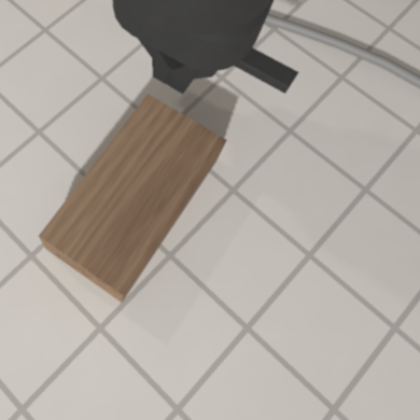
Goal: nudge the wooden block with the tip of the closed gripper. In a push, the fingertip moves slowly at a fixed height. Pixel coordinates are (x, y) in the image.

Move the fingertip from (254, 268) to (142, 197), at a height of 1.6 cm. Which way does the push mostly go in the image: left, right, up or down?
left

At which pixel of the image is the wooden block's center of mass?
(135, 195)

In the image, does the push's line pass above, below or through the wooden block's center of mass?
Through it

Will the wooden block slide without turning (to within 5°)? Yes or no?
Yes
